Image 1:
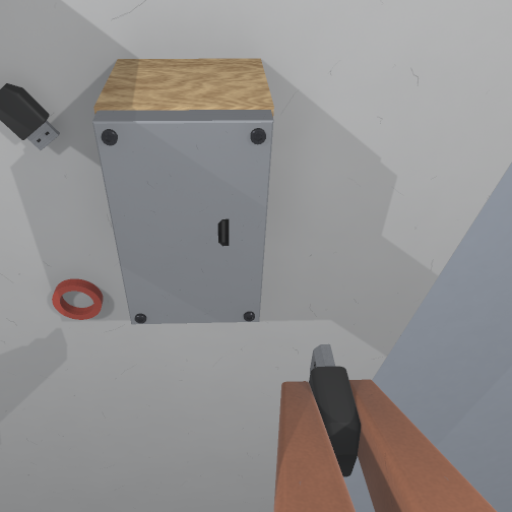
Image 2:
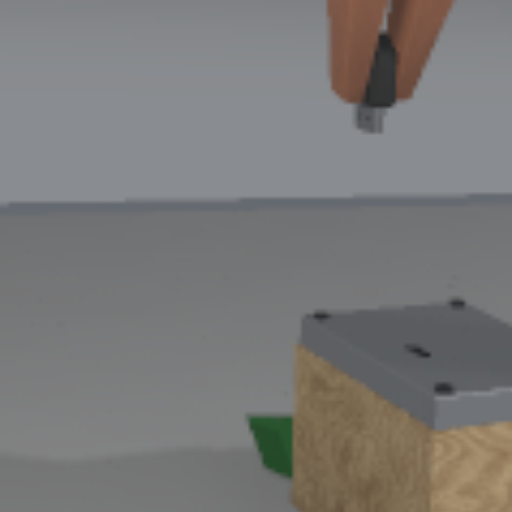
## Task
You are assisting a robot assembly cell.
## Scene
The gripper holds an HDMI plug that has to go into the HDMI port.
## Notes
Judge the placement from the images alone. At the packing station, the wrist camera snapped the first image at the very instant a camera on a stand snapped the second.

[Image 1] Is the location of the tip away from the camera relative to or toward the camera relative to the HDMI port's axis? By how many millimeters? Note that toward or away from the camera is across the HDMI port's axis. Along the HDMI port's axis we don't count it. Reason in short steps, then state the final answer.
Image 1: tip at (319, 359), HDMI port at (223, 232)
Image 2: tip at (370, 130), HDMI port at (417, 351)
Let g be the gap along the axis, d the offset away from image 1's camera, and s the offset to the right in image 1
s ≈ 27.1 mm
In image 1 it looks 37.5 mm out along the axis: 0.59 g + 0.8 d - 0.09 s = 37.5
In image 2 it looks 69.2 mm out along the axis: 0.96 g + 0.22 d - 0.15 s = 69.2
Solving: g = 78.1 mm, d = -7.7 mm
Final answer: toward, 7.7 mm

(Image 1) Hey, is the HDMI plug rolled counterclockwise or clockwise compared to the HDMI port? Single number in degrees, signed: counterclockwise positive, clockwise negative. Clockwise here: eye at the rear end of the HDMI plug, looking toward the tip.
1

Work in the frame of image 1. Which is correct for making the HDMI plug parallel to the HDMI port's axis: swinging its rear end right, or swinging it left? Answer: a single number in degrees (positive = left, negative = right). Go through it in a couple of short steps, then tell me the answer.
Tip at (319, 359)
30 mm back along its center line: (340, 459)
If it were straight, that would be at (341, 459)
The difference has a component of 0.9 px left
At about 4.22 px/mm, that's 0.9 / 4.22 = 0.2 mm
Its rear end leans asin(0.2 / 30) = 0° that way
Final answer: 0
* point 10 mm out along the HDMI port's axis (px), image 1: (224, 247)
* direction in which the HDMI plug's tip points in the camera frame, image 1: [-0.03, -0.65, 0.76]
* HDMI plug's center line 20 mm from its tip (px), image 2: (372, 68)
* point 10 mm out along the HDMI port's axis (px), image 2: (419, 322)
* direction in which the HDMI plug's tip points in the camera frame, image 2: [-0.05, 0.99, 0.15]
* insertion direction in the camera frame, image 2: [-0.04, 0.99, 0.16]
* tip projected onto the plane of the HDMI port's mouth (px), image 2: (362, 367)
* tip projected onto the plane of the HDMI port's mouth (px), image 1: (285, 210)
